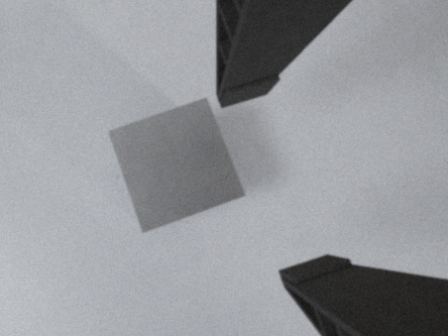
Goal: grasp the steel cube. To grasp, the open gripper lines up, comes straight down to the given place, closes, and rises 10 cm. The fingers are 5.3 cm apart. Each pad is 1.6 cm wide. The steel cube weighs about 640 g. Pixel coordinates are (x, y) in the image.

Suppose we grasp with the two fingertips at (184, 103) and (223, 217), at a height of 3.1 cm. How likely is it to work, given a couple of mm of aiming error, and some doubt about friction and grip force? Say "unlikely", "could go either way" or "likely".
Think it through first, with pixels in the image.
Way in: clear.
The fingers overlap it by 1.2 cm from their tips.
Width at the pads: 4.3 cm
Once gripped, the pads press on it head-on.
Weight: about 640 g
Center of mass: (173, 169), 1.4 cm horizontally from the middle of where it's gripped
The pads can hold that.
Answer: likely
